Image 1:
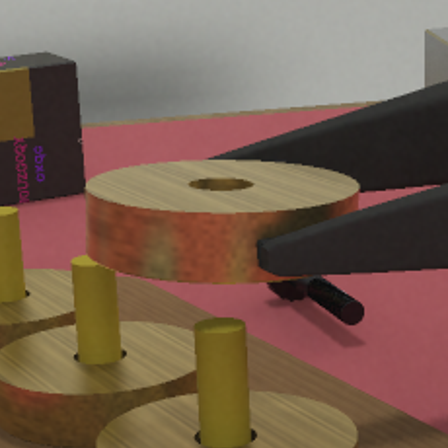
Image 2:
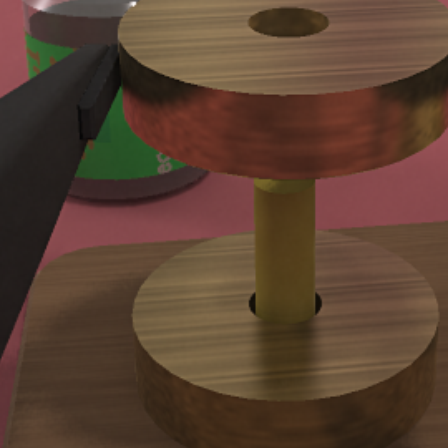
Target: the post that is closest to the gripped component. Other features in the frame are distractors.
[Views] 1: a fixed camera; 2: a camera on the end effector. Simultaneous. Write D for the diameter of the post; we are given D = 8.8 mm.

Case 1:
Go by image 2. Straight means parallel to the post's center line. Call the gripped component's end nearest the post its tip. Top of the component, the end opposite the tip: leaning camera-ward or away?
Camera-ward
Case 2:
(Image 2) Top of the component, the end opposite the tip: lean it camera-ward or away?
Away
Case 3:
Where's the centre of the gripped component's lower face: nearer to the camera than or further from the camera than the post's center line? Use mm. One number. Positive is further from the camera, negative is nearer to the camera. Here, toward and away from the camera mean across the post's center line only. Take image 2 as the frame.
-1
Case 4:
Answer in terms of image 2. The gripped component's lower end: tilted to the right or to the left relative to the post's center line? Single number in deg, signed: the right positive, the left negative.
0
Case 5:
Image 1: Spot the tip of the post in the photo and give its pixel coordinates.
(219,325)
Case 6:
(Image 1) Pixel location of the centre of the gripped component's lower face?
(220,250)
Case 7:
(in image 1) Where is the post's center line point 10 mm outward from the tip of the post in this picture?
(216,268)
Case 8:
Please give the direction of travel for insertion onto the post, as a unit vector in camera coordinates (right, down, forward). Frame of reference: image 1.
[0.08, 0.95, 0.30]
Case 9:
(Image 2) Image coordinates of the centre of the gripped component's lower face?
(288,98)
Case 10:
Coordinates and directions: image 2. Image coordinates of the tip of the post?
(284,179)
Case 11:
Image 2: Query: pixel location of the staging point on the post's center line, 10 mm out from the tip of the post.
(283,114)
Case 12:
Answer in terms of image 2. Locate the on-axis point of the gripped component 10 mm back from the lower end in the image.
(288,30)
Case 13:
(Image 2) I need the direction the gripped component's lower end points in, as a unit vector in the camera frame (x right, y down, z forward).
[0.00, 0.92, 0.38]
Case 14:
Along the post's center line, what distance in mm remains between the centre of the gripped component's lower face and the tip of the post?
13 mm
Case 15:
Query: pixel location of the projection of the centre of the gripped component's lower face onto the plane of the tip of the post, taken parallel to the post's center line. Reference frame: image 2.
(289,182)
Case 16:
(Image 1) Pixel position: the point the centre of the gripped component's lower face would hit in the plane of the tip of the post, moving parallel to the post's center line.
(224,323)
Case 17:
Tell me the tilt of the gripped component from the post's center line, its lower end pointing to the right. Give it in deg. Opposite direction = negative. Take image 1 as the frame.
-4
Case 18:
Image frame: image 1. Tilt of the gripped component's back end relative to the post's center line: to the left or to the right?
right
